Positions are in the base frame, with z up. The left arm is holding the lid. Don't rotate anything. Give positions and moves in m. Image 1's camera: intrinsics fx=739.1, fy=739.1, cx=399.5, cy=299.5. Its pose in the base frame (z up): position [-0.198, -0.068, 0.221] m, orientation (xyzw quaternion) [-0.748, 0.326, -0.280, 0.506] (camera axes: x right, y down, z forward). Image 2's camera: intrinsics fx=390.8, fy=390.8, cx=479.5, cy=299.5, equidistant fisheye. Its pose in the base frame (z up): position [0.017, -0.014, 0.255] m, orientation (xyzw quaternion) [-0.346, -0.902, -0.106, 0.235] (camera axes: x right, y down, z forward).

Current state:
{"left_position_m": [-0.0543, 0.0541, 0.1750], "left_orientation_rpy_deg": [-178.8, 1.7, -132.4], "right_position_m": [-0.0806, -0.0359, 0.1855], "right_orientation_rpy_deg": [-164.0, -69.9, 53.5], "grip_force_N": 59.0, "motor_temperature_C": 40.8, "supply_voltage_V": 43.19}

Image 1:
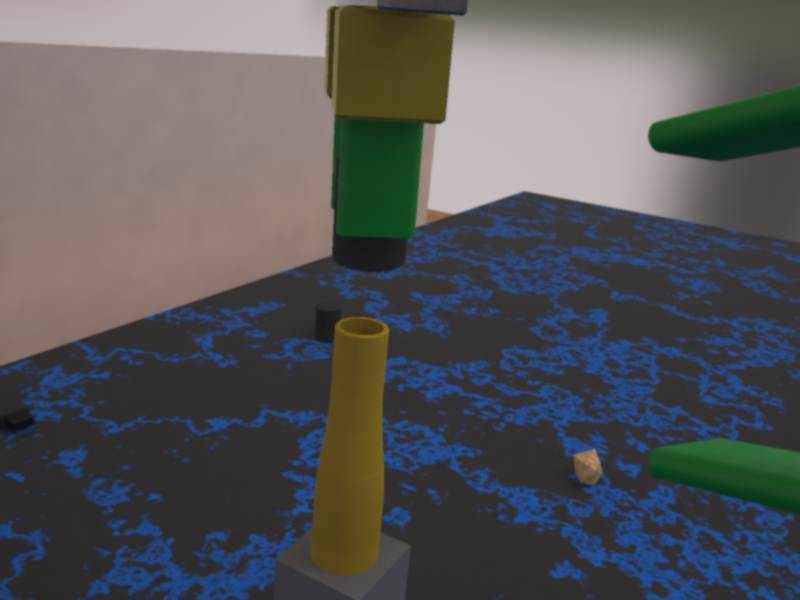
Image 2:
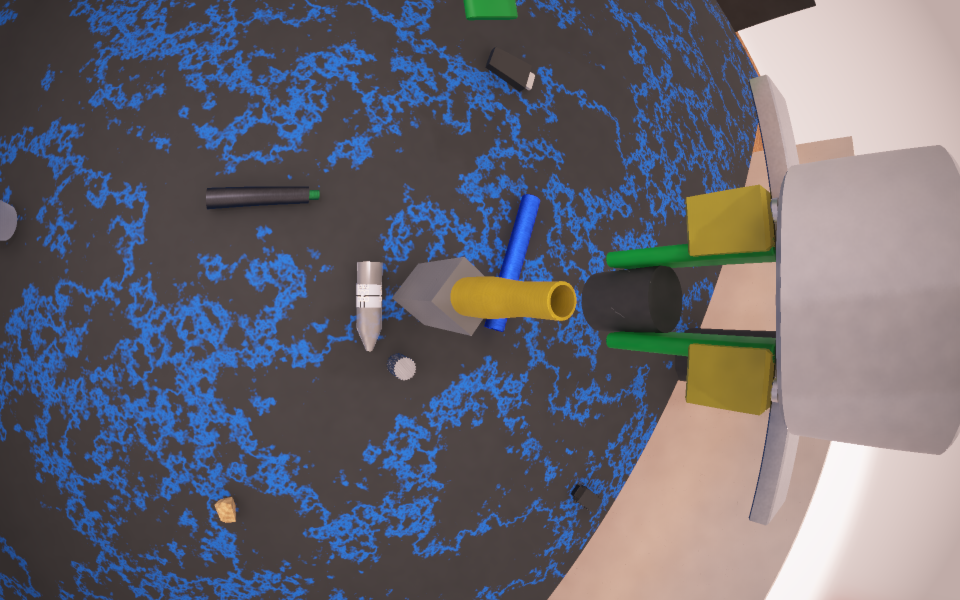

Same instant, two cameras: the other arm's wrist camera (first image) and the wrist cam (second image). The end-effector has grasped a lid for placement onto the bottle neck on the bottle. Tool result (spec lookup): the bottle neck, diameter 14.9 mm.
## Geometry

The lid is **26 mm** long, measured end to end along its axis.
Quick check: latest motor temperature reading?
40.8 C
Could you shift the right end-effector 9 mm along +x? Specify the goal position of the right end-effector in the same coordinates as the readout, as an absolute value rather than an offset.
[-0.0716, -0.0359, 0.1855]
